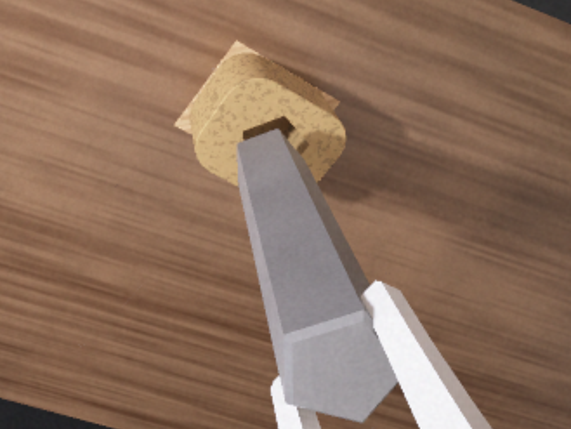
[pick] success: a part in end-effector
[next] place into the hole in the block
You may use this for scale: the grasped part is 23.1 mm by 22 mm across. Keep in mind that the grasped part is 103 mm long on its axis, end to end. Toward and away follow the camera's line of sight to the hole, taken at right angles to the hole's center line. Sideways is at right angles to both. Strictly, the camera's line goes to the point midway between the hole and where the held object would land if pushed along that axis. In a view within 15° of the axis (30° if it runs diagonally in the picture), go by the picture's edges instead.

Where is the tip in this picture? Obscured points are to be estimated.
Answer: (267, 161)
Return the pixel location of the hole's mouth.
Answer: (273, 147)
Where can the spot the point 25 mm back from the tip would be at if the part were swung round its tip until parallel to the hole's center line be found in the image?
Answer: (283, 203)
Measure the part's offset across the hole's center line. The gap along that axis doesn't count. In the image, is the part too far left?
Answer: Yes
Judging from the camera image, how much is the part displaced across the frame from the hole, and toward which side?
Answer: 3.6 mm toward the left
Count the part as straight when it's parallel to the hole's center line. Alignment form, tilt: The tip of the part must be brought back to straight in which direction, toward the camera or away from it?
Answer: The tip must be brought back 10.2° toward the camera.
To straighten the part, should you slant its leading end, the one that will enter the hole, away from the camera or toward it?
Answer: toward
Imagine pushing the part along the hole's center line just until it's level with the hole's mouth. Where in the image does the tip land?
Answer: (259, 141)
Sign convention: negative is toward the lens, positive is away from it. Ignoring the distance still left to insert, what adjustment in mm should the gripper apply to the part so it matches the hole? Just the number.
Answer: 4.0
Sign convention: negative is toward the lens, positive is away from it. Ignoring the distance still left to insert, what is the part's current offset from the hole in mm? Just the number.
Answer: -4.0
